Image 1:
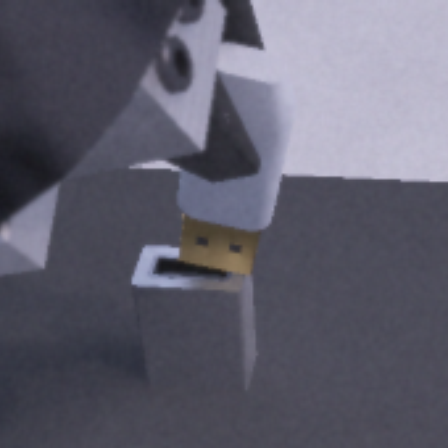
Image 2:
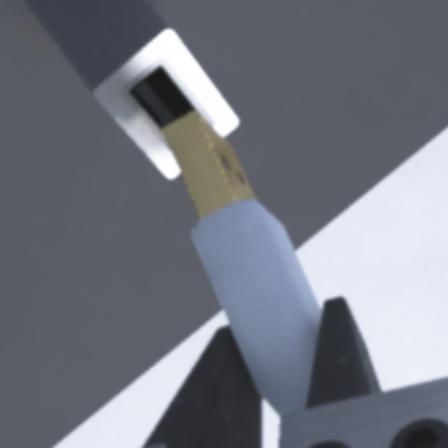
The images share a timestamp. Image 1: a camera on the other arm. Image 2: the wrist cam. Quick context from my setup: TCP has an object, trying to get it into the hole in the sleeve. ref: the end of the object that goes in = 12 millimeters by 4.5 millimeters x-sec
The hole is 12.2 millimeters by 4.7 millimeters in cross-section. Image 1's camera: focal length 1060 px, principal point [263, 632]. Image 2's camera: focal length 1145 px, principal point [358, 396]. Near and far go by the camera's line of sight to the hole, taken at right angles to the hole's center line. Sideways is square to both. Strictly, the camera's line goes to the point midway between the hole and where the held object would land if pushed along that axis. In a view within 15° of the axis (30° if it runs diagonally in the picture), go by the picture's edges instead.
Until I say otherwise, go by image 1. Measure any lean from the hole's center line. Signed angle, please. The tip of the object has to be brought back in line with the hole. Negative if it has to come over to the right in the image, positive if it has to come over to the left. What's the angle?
-10°
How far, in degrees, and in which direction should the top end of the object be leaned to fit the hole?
10° to the left
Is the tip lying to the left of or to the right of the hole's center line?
Right
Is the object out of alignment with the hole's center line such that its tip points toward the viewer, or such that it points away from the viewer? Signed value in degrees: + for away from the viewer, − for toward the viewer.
17
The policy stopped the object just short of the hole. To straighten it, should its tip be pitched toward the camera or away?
Its tip should be pitched toward the camera.
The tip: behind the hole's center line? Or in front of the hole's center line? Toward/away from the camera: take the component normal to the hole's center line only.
In front
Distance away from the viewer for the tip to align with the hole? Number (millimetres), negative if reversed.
0.7
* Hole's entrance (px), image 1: [191, 267]
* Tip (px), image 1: [216, 258]
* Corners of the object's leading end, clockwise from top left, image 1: [182, 239], [254, 255], [251, 277], [177, 261]
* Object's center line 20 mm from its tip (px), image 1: [232, 165]
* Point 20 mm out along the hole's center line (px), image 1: [178, 151]
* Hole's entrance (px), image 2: [170, 108]
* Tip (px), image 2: [197, 137]
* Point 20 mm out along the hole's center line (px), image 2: [260, 223]
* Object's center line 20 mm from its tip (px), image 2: [265, 289]
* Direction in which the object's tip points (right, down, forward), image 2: [-0.40, -0.89, 0.21]
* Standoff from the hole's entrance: 1.9 mm
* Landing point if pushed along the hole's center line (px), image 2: [189, 127]
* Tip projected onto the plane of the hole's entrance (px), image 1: [217, 268]
